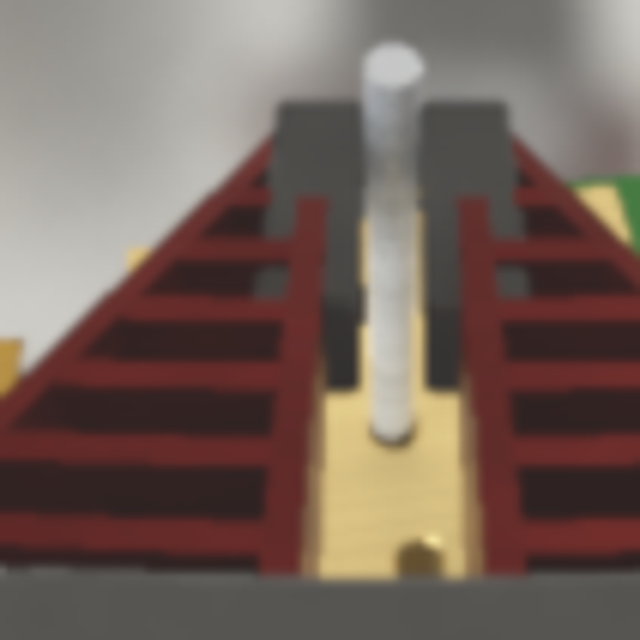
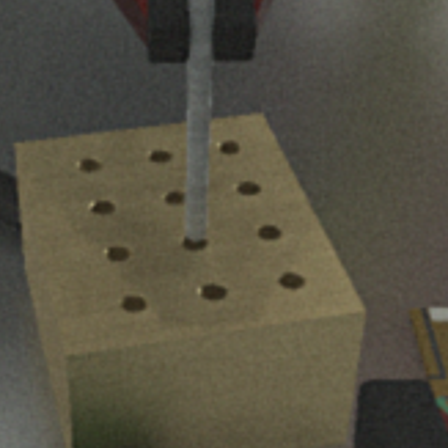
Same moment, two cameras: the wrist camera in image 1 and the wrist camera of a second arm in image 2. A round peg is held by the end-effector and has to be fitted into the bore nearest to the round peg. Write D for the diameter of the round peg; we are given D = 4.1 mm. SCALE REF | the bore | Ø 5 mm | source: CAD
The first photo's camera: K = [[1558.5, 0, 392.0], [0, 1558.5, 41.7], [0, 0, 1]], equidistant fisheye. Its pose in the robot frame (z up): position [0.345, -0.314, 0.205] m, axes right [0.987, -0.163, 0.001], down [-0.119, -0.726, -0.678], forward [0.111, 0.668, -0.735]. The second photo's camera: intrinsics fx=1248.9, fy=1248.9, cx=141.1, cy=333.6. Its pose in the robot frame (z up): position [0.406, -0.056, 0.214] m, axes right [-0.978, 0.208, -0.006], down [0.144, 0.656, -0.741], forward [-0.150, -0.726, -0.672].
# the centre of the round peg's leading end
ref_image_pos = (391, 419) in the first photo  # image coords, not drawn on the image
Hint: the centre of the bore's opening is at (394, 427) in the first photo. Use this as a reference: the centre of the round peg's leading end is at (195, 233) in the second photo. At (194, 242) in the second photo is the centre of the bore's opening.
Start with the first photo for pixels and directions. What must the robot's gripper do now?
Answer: It's lined up and straight, so slide it straight in.
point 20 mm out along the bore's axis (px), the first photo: (394, 321)
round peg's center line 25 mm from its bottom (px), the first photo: (392, 280)
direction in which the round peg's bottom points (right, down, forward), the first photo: [0.00, 0.68, 0.74]
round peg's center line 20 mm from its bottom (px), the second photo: (198, 145)
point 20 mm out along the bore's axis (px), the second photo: (196, 155)
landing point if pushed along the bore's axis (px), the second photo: (195, 241)
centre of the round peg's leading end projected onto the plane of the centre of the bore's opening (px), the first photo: (391, 429)
